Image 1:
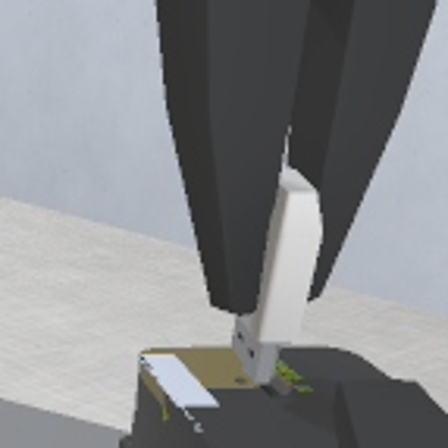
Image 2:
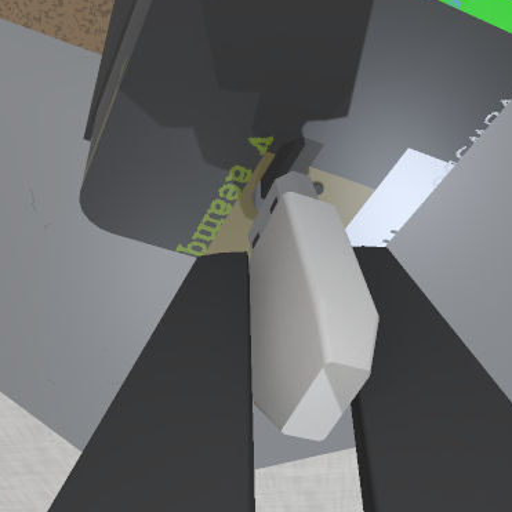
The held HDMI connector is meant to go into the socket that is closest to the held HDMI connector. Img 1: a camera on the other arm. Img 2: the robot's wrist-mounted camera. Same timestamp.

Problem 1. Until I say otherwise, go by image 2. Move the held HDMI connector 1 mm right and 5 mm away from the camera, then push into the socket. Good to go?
Not yet. That move goes the wrong way. Swing the held HDMI connector's rear end 6.4° left and 10.2° away from the camera, pivoting on its tip. Shift the held HDMI connector 1 mm right and 5 mm toward the camera. Then push it straight in.
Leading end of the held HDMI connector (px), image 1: [253, 364]
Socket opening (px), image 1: [268, 381]
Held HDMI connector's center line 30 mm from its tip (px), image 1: [284, 216]
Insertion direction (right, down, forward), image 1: [-0.06, 0.94, 0.35]
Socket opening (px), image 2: [282, 176]
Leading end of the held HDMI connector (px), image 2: [274, 210]
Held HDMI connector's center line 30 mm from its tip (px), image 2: [313, 358]
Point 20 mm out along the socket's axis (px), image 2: [290, 285]
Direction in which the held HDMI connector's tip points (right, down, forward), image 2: [-0.11, -0.59, 0.80]
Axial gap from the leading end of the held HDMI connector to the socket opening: 2 mm
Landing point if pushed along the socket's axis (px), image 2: [274, 203]
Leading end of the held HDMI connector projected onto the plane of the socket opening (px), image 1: [252, 372]
